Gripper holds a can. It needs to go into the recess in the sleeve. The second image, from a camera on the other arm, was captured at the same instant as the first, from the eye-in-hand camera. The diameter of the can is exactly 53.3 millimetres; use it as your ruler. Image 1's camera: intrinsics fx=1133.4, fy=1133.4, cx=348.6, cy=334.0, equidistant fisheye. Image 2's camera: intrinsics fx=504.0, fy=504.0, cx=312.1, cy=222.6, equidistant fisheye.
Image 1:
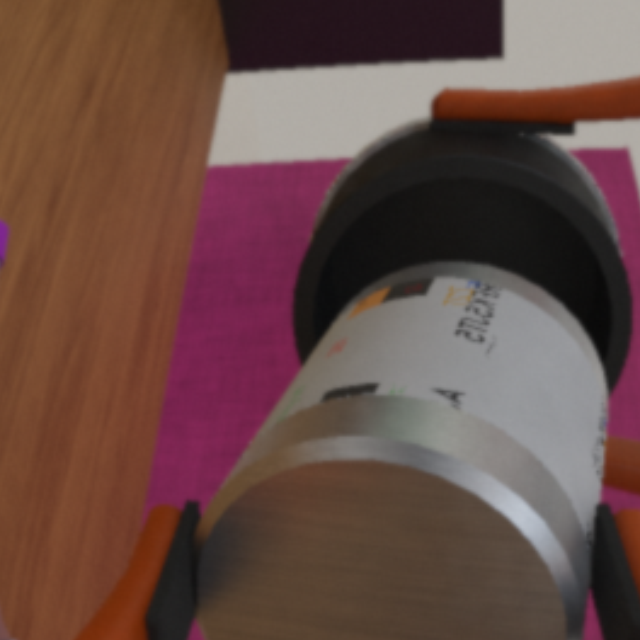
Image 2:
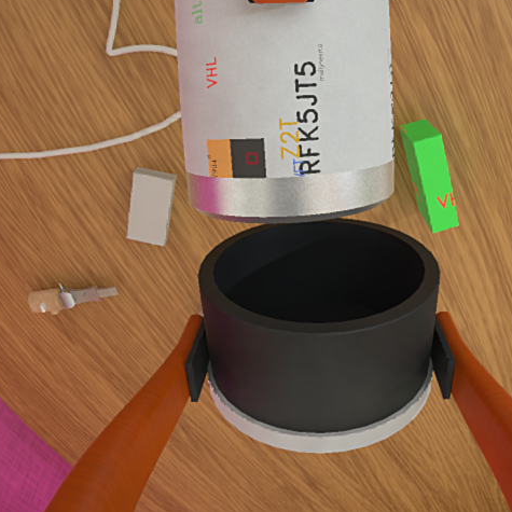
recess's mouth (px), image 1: (462, 324)
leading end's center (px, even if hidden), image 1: (460, 397)
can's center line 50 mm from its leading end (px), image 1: (405, 547)
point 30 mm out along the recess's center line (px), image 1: (459, 386)
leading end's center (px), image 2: (291, 198)
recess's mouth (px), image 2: (319, 263)
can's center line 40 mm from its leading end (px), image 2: (283, 43)
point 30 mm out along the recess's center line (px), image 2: (317, 158)
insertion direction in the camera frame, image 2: [0.02, 0.92, 0.39]
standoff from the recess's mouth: 19 mm
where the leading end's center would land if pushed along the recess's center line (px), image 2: (293, 263)
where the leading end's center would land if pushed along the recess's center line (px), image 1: (462, 357)
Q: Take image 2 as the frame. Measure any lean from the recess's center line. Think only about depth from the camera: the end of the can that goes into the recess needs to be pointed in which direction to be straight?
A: Away from the camera
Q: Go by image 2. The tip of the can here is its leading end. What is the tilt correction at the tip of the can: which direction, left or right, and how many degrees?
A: Left, 2°
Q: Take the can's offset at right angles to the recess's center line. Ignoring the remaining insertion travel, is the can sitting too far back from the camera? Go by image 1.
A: Yes.
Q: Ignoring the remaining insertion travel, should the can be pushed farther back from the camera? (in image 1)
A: No.
